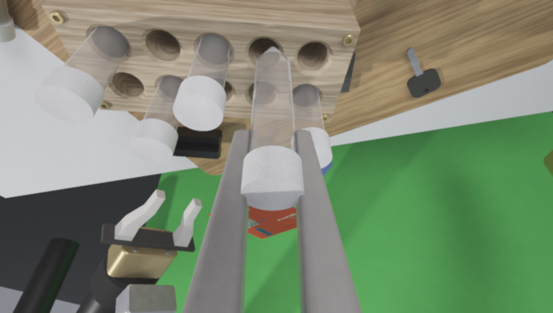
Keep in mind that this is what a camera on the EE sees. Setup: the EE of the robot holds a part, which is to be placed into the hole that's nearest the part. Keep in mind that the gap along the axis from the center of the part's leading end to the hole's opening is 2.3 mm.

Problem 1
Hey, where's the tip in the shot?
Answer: (272, 50)
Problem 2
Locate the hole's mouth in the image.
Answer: (264, 55)
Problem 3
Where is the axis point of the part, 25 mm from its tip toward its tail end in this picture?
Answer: (272, 77)
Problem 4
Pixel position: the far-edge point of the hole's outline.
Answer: (264, 69)
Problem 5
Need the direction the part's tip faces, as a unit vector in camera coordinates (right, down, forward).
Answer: [-0.01, -0.78, 0.62]
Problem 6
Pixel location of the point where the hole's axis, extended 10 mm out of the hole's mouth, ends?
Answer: (263, 65)
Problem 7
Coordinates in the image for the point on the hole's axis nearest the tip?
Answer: (264, 57)
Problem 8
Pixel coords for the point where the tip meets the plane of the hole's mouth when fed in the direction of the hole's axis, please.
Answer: (272, 48)
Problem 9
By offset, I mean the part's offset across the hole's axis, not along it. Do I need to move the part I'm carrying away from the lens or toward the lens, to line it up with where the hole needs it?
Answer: I need to move it away from the lens.
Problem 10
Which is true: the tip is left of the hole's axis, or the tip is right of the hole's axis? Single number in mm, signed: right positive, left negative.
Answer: 4.8
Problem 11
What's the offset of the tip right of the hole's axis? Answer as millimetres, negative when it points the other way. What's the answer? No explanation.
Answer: 4.8
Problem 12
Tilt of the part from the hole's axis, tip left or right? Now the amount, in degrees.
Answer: 0°
